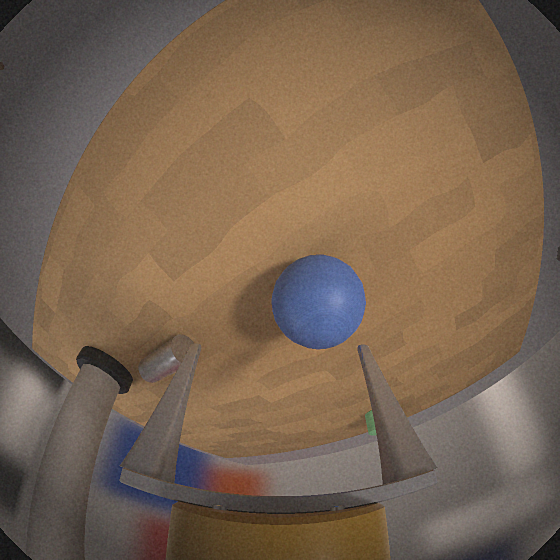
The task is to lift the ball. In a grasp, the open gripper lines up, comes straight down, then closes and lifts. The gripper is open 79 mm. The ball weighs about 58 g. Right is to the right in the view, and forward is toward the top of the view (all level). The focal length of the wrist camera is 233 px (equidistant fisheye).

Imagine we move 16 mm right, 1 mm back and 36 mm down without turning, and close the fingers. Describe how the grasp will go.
It's held firmly, and lifts cleanly.
